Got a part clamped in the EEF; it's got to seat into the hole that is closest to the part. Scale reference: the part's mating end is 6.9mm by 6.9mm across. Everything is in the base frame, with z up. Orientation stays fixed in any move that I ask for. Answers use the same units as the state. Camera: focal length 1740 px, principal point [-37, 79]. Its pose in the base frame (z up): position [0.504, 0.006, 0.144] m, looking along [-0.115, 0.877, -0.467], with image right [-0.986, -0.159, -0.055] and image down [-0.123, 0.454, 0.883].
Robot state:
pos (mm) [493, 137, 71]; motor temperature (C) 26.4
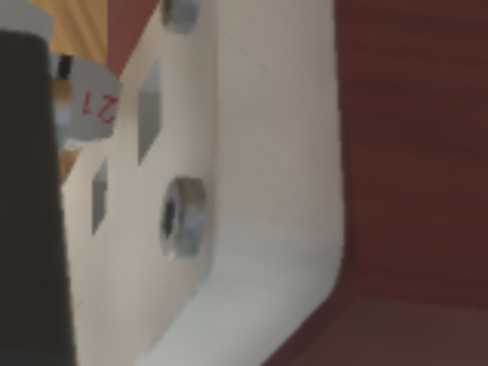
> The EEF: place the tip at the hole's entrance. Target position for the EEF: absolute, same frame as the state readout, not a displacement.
[491, 131, 73]
